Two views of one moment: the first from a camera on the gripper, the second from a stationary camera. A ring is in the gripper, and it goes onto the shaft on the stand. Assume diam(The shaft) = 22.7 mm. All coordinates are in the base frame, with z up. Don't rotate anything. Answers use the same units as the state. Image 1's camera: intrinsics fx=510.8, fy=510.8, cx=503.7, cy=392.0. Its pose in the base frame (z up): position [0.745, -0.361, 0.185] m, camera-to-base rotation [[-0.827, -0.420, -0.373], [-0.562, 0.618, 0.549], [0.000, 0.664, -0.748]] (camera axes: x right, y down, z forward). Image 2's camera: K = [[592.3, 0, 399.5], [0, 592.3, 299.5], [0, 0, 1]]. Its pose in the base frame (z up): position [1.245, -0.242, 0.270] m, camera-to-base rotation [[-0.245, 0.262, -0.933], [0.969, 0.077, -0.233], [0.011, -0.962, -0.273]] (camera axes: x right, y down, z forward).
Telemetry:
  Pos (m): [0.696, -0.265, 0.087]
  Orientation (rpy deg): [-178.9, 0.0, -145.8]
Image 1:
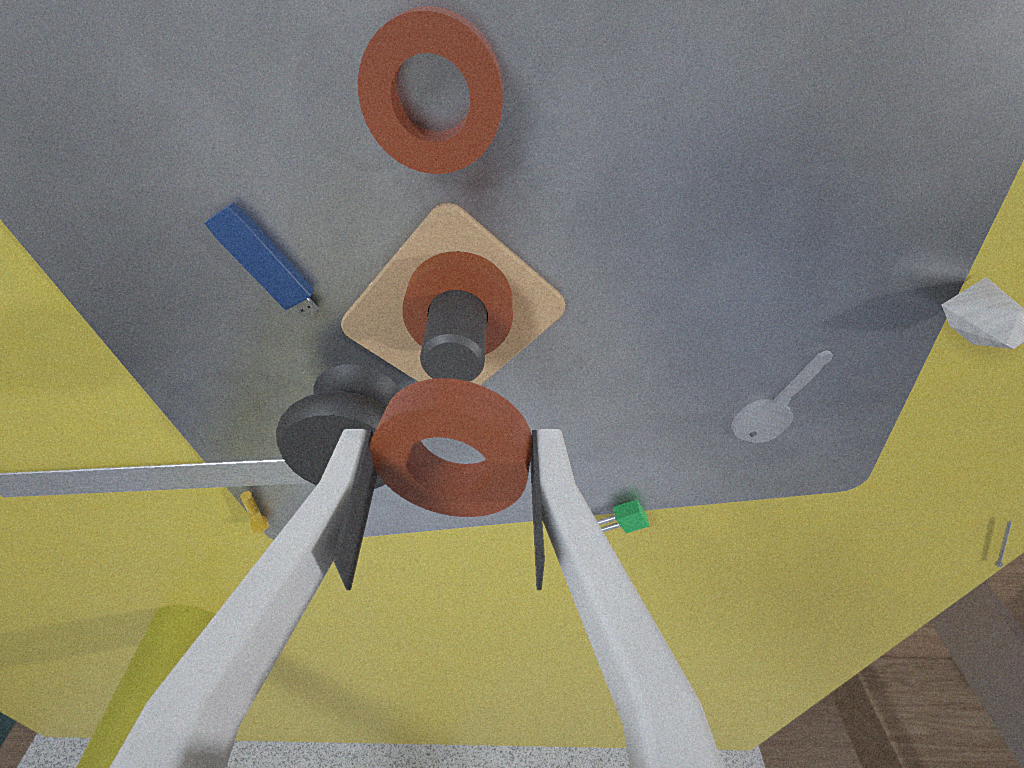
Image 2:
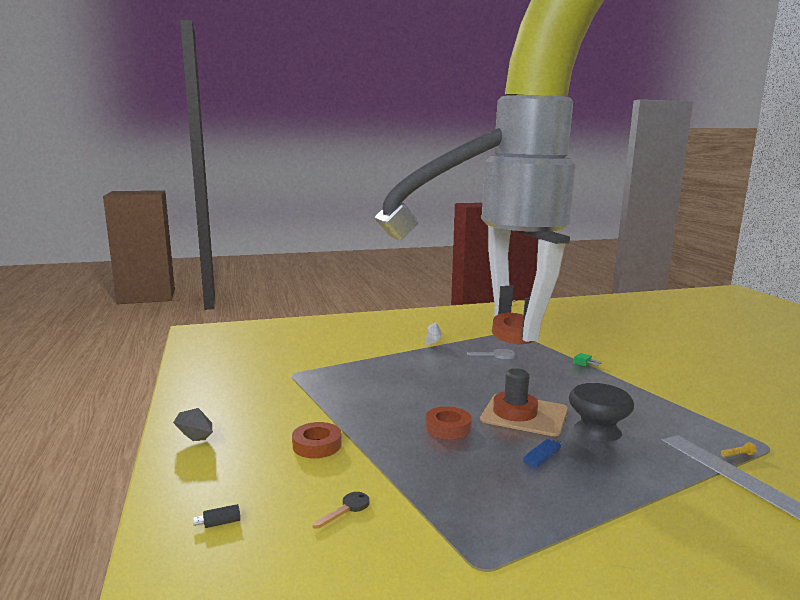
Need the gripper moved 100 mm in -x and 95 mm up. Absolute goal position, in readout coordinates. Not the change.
[0.596, -0.265, 0.182]
